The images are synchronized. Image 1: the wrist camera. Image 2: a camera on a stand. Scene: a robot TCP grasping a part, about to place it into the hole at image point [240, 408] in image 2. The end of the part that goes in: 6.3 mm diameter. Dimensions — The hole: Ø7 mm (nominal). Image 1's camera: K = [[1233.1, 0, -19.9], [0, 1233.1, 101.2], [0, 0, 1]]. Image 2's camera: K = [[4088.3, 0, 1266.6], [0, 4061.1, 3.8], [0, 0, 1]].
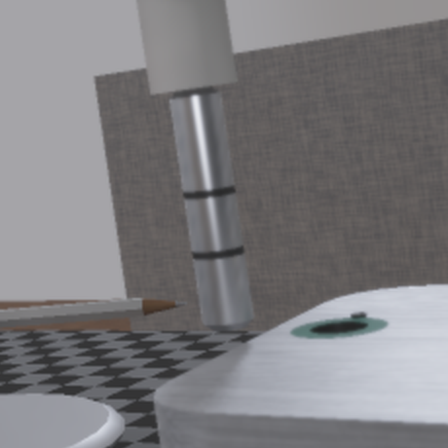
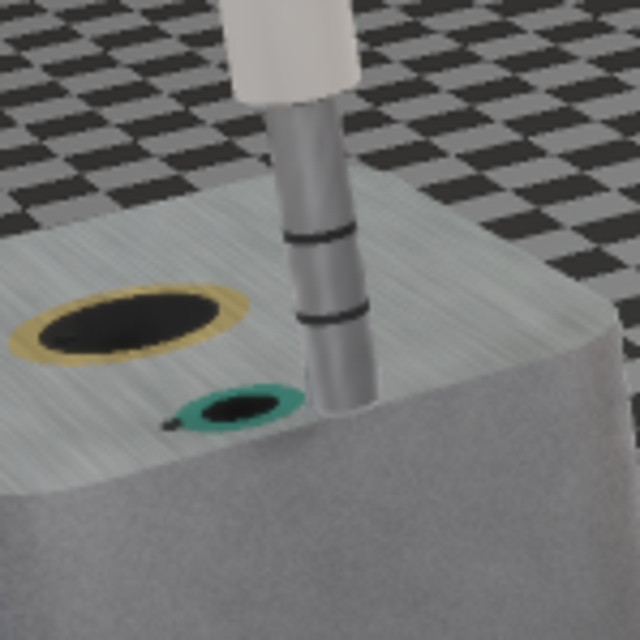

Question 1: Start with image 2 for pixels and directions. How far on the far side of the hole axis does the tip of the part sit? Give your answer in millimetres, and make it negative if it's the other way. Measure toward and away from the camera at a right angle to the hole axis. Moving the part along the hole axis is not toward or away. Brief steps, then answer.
Image 2: tip at (348, 408), hole at (240, 408)
Image 1: tip at (229, 327), hole at (338, 328)
Let g be the gap along the axis, d the offset away from image 2's camera, and s the offset to the right in image 2
s ≈ 9.2 mm
In image 2 it looks -1.7 mm out along the axis: 0.94 g + 0.33 d = -1.7
In image 1 it looks -13.0 mm across the axis (right is positive): 0.75 d - 0.67 s = -13.0
Solving: g = 1.4 mm, d = -9.1 mm
=> -9.1

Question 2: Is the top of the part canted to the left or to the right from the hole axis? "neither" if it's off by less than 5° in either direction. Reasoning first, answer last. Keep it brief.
Tip at (348, 408)
30 mm back along its center line: (297, 86)
If it were straight, that would be at (297, 86)
The difference has a component of 0.0 px to the left
At about 11.9 px/mm, that's 0.0 / 11.9 = 0.0 mm
Its top leans asin(0.0 / 30) = 0° that way
=> neither
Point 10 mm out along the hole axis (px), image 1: (326, 246)
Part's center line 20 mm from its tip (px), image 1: (205, 167)
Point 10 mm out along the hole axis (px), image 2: (223, 304)
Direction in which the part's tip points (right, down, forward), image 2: [0.08, 0.96, 0.27]
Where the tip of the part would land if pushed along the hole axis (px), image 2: (350, 424)
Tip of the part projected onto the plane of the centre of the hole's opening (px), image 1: (231, 339)
